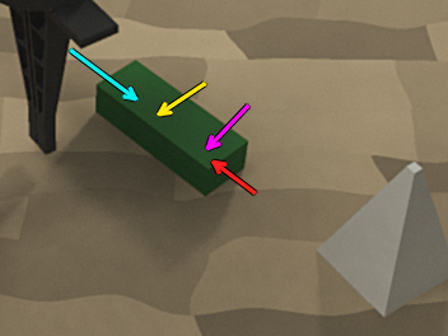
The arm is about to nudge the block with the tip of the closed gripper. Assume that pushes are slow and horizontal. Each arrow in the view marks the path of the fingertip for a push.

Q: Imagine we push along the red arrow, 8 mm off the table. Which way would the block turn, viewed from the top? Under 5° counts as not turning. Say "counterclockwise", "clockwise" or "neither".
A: neither

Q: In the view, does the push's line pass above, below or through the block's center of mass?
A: Through it

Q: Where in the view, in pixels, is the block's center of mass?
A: (169, 125)

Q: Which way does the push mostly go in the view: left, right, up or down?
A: left

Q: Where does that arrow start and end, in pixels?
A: From (254, 192) to (213, 162)
